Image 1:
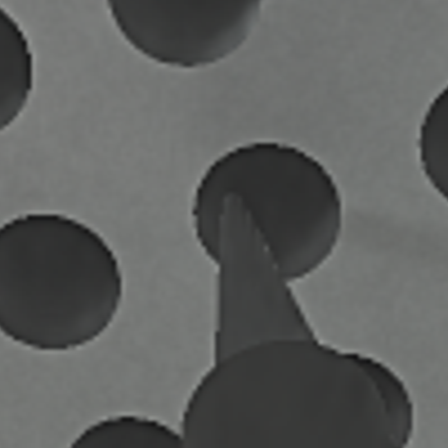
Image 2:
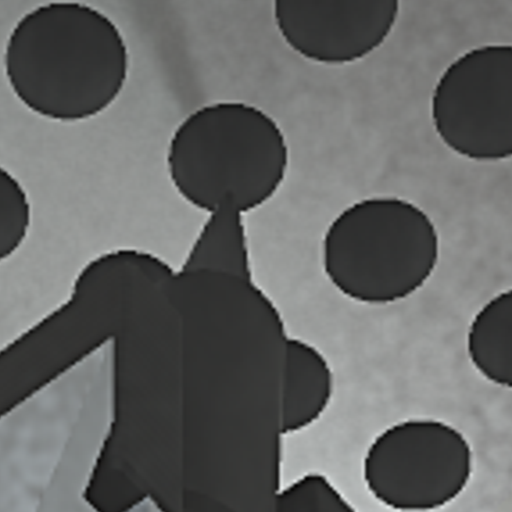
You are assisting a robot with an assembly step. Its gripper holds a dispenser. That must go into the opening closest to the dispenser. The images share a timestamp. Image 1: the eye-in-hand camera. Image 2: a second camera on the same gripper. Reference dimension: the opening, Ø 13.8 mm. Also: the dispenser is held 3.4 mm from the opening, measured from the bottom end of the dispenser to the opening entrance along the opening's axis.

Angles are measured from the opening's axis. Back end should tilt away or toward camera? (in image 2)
away

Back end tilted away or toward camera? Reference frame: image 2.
toward

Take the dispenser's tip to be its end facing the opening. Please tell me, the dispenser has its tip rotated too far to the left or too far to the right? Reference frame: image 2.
Too far to the right.

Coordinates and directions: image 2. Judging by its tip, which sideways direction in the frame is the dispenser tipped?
Right

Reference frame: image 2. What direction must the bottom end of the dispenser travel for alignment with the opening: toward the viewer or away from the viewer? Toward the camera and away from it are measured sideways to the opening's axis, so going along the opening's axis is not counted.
Toward
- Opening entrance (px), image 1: (267, 214)
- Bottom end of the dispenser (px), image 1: (232, 204)
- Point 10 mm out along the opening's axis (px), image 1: (261, 255)
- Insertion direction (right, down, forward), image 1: [0.03, -0.52, 0.85]
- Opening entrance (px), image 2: (227, 159)
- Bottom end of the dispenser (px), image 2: (229, 200)
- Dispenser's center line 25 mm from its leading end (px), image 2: (217, 270)
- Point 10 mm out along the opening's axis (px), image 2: (230, 193)
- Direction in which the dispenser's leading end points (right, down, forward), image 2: [0.09, -0.42, 0.90]
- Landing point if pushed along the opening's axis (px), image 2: (228, 189)
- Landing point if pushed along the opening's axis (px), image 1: (234, 191)
